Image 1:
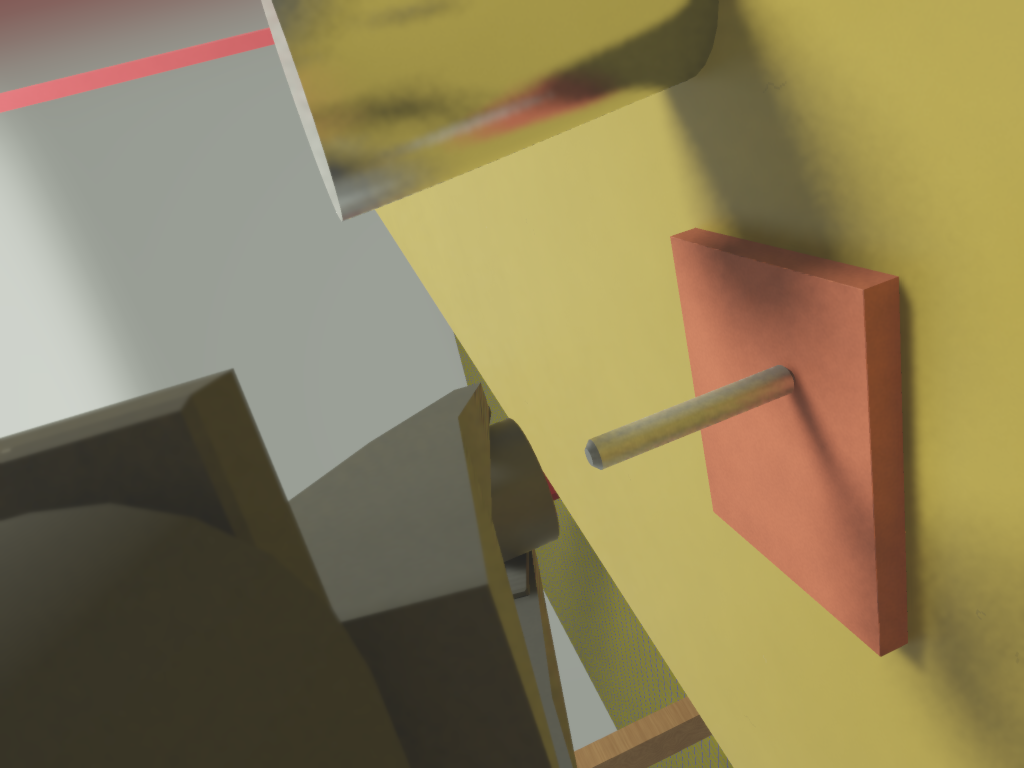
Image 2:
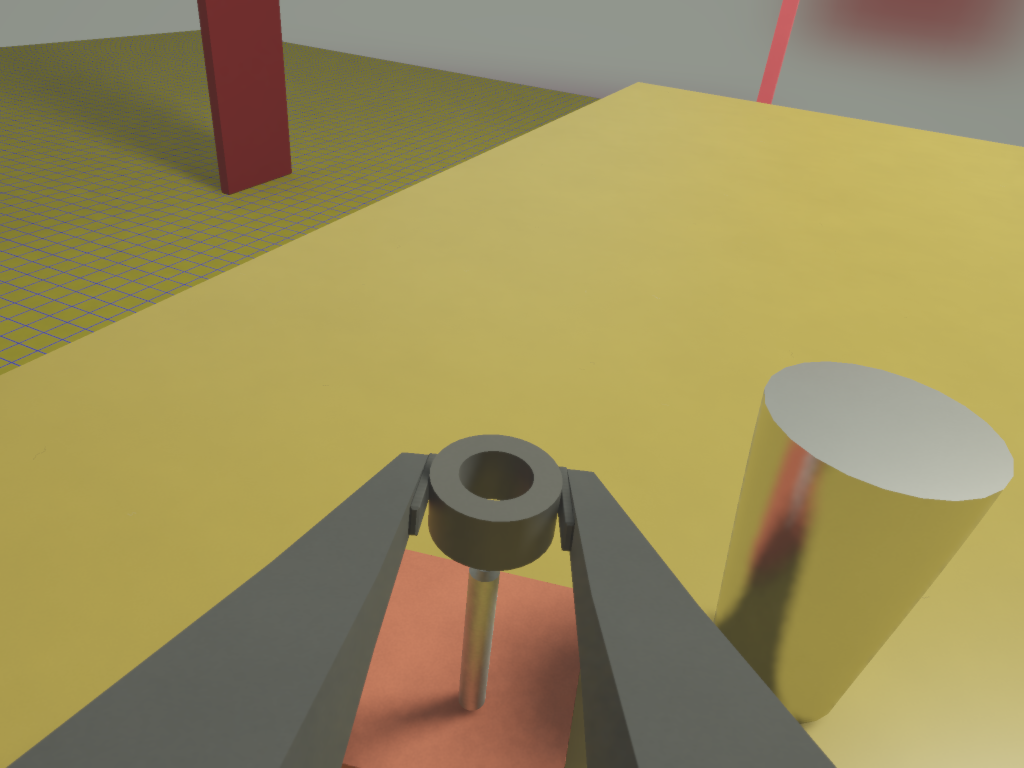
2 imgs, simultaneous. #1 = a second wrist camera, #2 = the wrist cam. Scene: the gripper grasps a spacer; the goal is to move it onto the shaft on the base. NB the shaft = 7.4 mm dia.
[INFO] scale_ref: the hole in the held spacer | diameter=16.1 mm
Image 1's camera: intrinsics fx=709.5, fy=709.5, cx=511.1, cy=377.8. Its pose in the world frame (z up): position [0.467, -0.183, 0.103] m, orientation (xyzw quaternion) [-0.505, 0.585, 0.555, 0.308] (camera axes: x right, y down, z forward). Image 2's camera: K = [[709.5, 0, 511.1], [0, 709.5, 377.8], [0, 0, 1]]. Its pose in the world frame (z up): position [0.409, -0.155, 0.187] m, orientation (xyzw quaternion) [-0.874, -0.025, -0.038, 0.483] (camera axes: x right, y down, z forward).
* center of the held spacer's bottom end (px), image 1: (532, 477)
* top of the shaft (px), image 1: (588, 457)
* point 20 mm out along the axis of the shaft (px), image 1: (506, 490)
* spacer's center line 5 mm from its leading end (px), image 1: (511, 486)
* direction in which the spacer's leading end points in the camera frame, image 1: [0.92, -0.34, 0.20]
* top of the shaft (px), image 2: (485, 565)
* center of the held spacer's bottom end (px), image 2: (491, 523)
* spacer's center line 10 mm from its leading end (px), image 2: (495, 489)
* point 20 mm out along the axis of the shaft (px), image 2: (491, 501)
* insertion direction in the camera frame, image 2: [-0.09, 0.84, 0.53]
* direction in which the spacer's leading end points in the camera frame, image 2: [-0.09, 0.84, 0.53]
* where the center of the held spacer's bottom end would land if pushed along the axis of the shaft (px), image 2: (487, 566)
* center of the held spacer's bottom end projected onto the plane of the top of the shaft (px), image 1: (588, 455)

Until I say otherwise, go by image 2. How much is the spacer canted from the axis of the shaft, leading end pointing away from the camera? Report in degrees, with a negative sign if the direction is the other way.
0
